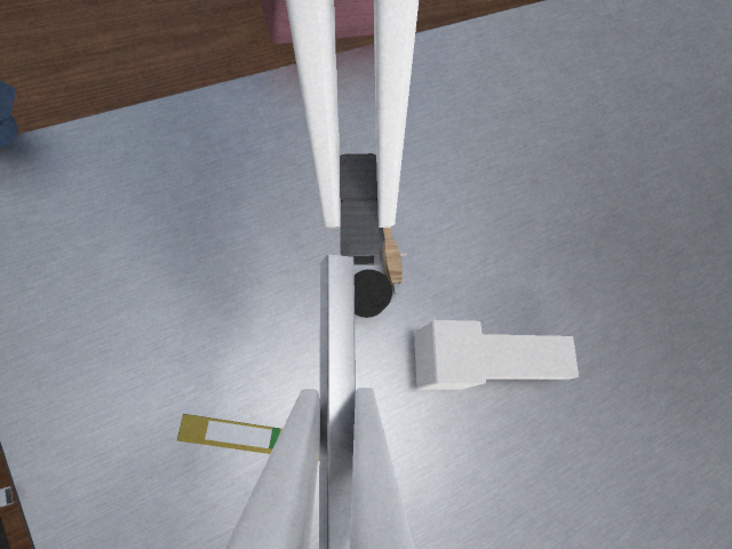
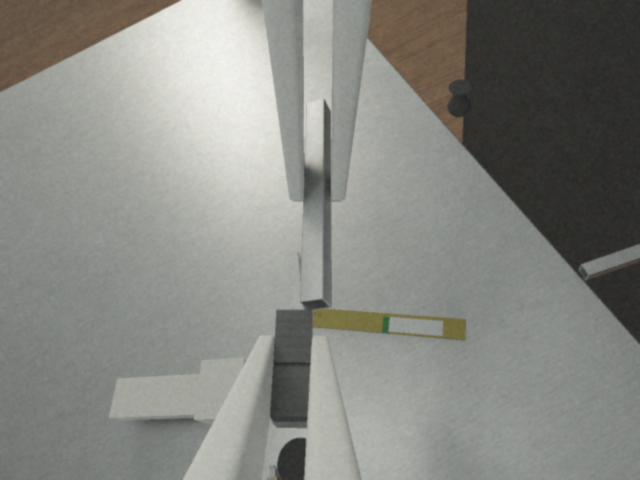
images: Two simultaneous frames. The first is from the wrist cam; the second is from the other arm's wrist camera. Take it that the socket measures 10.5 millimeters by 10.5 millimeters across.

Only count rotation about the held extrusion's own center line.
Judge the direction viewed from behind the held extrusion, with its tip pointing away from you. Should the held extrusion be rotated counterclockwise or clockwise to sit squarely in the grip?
Counterclockwise
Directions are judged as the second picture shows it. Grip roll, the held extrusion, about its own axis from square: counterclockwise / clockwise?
Counterclockwise
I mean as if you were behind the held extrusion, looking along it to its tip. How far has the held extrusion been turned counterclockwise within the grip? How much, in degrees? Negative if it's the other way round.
-21
